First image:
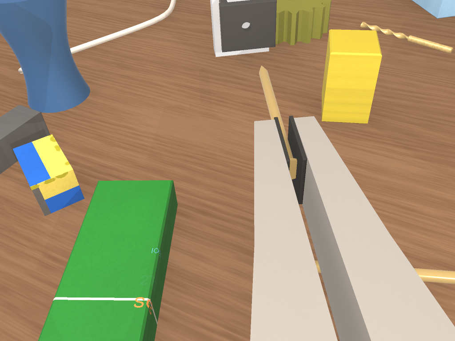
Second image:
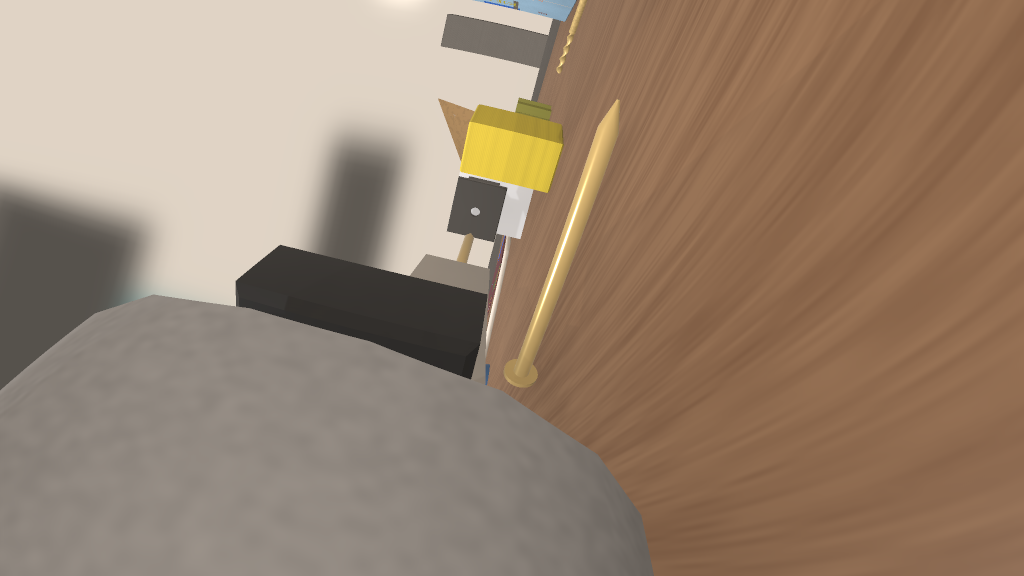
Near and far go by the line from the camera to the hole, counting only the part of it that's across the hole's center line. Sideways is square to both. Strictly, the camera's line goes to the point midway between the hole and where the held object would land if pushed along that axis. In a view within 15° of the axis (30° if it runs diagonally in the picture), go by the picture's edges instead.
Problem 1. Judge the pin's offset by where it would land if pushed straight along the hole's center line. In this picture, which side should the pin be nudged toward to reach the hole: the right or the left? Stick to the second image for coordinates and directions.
It should be nudged toward the left.
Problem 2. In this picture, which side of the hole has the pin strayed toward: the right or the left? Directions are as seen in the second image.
It has strayed toward the right.
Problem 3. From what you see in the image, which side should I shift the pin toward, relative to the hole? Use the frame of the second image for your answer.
The left
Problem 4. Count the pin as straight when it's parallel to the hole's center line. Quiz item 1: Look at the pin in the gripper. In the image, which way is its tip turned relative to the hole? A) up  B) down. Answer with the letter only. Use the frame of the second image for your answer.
A
